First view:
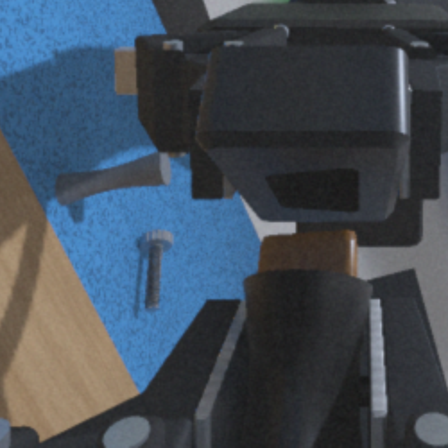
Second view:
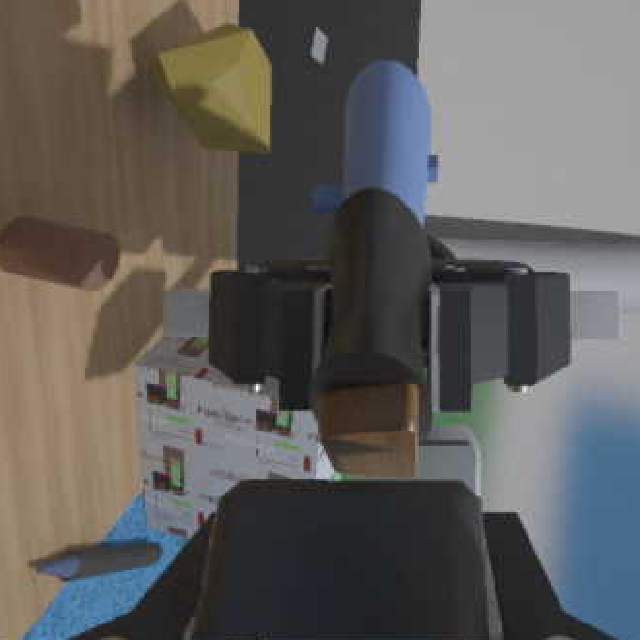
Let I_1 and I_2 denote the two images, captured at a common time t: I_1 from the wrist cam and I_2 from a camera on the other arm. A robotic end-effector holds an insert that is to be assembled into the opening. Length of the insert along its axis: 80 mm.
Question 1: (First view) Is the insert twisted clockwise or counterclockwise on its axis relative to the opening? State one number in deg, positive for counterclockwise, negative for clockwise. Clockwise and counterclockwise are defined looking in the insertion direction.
0
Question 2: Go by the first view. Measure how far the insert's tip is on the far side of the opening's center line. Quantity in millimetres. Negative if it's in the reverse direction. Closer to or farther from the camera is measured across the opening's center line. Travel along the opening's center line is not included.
0
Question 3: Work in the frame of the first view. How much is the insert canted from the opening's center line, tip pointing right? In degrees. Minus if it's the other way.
0
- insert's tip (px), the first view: x=313, y=246
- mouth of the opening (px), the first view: x=316, y=193
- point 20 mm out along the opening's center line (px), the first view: x=310, y=313
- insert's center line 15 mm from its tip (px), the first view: x=308, y=343
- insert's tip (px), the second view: x=371, y=457
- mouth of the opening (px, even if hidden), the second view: x=368, y=518
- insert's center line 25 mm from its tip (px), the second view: x=378, y=323
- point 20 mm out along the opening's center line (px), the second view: x=374, y=396
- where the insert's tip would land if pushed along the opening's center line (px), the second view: x=368, y=518
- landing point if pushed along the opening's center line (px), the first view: x=316, y=193
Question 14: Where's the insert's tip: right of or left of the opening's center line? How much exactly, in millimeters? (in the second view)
0 mm
